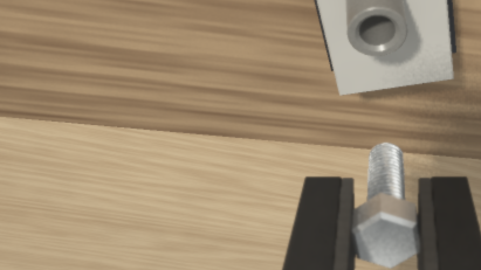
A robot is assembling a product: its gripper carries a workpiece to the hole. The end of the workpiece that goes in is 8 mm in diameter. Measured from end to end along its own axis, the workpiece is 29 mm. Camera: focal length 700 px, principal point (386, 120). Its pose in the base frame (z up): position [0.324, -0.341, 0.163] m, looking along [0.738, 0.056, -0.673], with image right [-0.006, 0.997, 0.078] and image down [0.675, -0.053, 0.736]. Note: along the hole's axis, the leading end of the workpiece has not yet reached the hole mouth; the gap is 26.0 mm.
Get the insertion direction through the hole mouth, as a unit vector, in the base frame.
[0.08, 0.01, -1.00]
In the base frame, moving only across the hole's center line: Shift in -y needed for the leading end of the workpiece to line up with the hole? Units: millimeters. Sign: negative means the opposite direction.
+0.3
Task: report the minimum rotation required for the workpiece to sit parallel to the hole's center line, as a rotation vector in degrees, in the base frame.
[-4, 11, 0]
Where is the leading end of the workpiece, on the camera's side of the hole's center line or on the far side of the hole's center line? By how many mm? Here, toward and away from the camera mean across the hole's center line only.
Far side, 15.1 mm
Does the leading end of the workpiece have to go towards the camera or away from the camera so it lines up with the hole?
Towards
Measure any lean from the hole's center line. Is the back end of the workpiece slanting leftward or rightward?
It slants leftward.
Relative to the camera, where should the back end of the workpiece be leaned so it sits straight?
Away from the camera
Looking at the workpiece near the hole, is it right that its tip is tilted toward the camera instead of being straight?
No
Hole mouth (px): (377, 33)
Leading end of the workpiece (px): (386, 156)
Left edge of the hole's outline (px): (359, 35)
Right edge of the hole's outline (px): (395, 31)
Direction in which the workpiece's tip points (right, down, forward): [0.00, -0.53, 0.85]
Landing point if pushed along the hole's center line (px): (379, 82)
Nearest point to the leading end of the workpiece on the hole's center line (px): (384, 106)
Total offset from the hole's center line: 15.1 mm
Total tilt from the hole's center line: 12.1 deg
